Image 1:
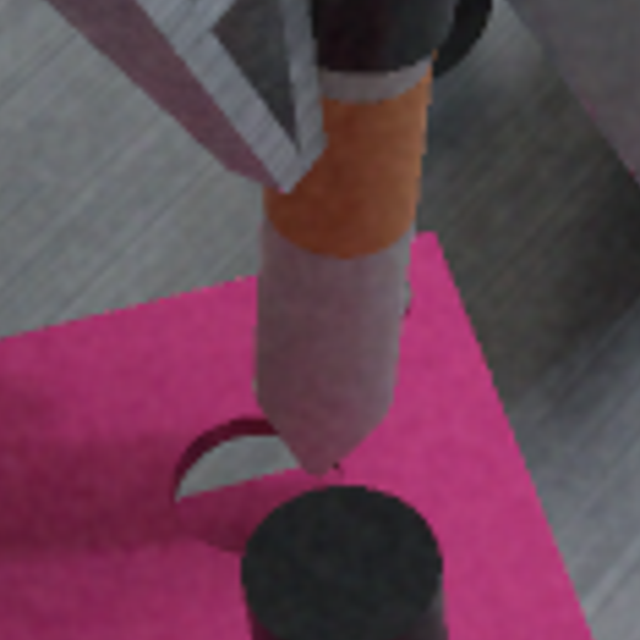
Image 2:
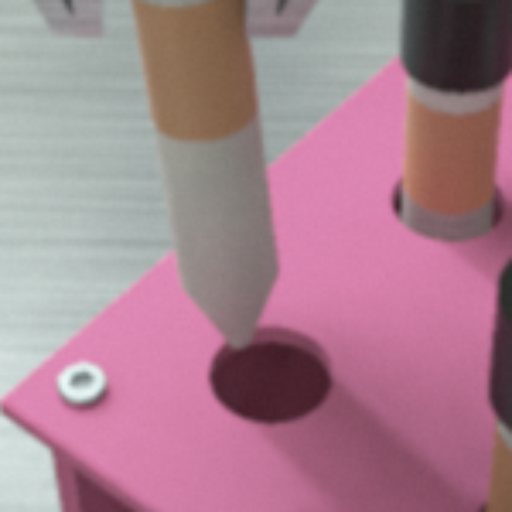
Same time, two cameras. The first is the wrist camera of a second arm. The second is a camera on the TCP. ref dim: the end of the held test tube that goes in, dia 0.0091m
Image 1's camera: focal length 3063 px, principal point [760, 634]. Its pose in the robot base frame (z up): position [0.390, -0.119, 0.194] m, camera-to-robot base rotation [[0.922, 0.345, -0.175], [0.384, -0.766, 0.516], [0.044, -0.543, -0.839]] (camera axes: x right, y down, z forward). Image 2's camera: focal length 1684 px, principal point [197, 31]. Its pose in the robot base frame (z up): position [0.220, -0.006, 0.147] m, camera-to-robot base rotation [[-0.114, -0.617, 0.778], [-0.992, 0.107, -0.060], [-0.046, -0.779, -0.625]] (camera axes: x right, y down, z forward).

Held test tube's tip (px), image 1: [317, 462]
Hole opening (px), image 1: [257, 484]
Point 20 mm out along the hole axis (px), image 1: [226, 293]
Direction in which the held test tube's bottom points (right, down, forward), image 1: [-0.17, 0.55, 0.82]
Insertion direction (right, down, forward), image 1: [-0.04, 0.54, 0.84]
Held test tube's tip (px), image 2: [239, 339]
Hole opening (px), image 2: [271, 373]
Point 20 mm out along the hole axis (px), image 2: [266, 218]
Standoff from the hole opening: 1 mm
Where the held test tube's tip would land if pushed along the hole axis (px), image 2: [239, 348]
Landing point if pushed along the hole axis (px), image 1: [318, 474]

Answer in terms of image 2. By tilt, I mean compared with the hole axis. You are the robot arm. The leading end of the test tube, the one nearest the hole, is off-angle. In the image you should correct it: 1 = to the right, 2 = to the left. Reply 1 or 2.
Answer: 2

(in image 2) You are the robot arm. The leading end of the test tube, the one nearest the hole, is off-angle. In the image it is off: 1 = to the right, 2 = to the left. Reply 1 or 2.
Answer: 1

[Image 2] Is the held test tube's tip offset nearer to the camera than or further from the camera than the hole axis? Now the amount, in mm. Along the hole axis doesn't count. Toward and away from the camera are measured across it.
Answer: 3 mm further

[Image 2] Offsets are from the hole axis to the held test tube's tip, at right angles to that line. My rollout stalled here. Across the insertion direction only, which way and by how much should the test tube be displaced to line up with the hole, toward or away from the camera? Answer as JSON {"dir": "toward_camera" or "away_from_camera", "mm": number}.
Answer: {"dir": "toward_camera", "mm": 3}

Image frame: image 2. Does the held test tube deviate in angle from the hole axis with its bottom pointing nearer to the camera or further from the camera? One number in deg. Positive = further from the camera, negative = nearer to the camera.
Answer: -6
